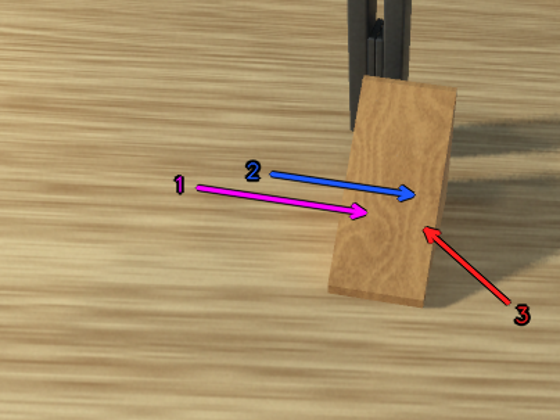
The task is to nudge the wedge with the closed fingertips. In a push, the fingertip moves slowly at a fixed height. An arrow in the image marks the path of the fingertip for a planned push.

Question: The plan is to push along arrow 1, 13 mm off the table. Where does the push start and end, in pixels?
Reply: From [198, 187] to [364, 212]

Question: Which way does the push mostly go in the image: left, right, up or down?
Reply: right

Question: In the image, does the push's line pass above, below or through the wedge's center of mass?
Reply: Below it

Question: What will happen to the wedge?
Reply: It slides, and turns counterclockwise by about 20° (seen from above).
